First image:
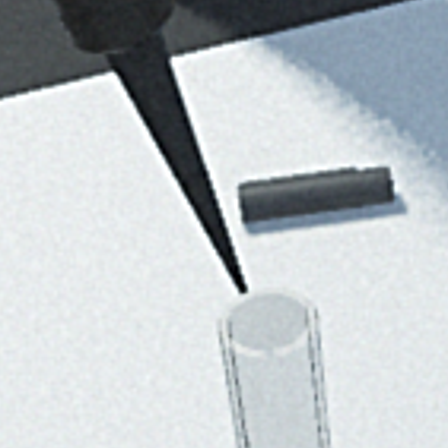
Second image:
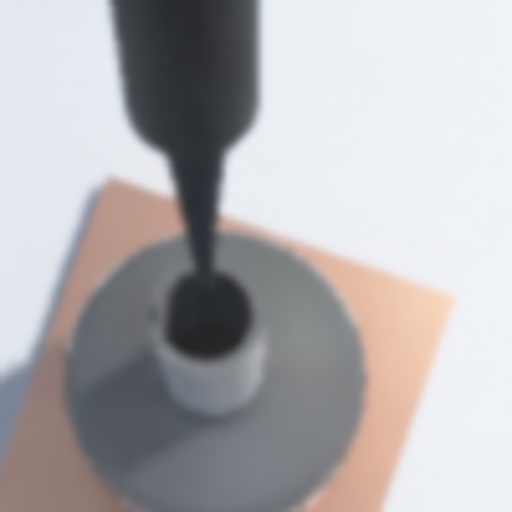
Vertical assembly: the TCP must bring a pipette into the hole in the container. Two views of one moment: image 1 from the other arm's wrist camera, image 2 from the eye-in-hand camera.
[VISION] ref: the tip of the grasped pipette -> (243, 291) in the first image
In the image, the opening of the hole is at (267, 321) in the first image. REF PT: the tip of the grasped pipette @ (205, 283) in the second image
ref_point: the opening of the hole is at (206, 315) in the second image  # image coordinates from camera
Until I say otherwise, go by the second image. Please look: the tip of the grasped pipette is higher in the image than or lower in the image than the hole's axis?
higher
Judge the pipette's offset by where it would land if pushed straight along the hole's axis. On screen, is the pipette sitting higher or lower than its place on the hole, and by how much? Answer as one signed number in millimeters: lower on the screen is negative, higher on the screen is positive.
+3.2 mm
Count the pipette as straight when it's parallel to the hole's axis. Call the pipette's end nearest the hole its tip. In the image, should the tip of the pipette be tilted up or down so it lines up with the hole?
up
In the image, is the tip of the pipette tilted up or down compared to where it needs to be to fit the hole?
down
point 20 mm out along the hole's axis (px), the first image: (255, 227)
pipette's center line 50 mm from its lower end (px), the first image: (130, 38)
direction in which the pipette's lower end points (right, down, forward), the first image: [0.29, 0.72, 0.64]
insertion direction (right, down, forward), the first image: [0.08, 0.76, 0.65]
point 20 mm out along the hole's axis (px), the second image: (202, 290)
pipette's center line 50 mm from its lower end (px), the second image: (193, 112)
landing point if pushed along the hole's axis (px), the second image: (206, 292)
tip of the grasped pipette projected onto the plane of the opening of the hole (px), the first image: (248, 323)
